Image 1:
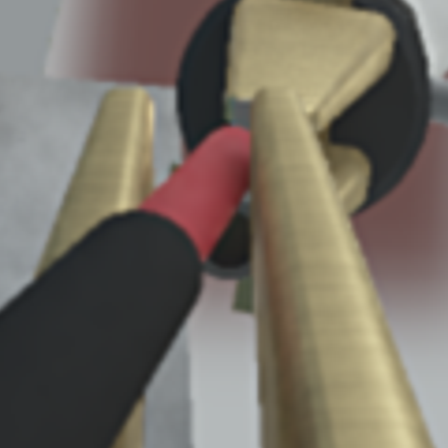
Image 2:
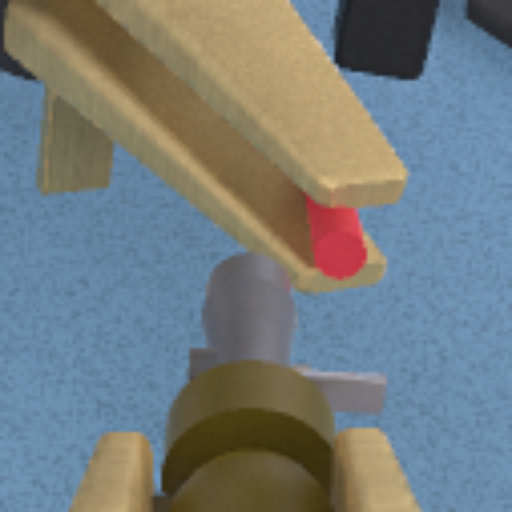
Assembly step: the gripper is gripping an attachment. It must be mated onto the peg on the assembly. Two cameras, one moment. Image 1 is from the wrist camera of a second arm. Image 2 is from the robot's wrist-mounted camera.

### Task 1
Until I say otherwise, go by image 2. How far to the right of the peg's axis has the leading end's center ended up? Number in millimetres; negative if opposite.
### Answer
-13
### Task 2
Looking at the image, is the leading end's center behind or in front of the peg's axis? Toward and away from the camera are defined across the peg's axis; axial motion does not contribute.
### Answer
In front
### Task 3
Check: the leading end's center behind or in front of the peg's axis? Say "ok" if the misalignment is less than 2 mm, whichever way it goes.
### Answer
ok
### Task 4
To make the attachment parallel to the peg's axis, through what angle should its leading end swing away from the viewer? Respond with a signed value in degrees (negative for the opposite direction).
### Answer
3
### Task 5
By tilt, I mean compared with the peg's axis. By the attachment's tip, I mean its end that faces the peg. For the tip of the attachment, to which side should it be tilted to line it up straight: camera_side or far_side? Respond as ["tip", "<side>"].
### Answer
["tip", "far_side"]
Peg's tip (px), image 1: (232, 157)
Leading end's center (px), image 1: (229, 239)
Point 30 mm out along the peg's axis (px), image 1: (259, 124)
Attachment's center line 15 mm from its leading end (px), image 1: (237, 216)
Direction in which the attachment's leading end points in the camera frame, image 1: [-0.11, 0.03, -0.99]
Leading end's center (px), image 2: (248, 289)
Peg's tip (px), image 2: (340, 255)
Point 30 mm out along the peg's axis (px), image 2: (359, 354)
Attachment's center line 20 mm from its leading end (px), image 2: (249, 367)
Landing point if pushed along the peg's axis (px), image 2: (247, 255)
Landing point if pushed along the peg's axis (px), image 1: (216, 260)
